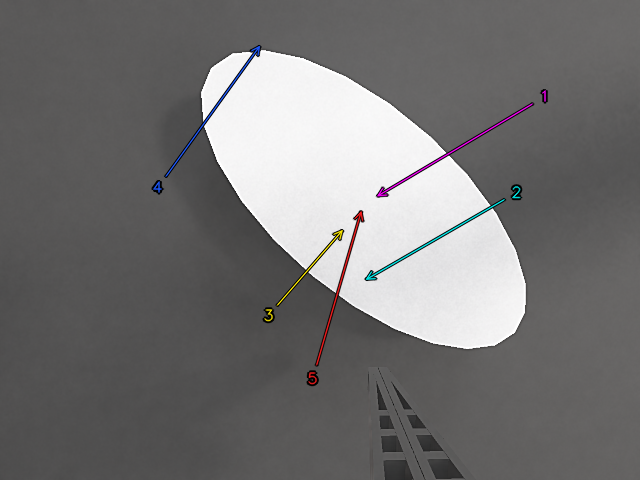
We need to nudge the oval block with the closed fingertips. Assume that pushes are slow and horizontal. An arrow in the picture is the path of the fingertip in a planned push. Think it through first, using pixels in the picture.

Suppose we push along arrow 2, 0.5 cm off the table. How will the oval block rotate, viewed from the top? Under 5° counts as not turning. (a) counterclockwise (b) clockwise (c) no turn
Center of mass: [364, 207]
Path: [504, 199] to [366, 279]
Looking along the push, its line passes 2.7 cm left of the center of mass.
Pushing on the left turns it clockwise.
Answer: b
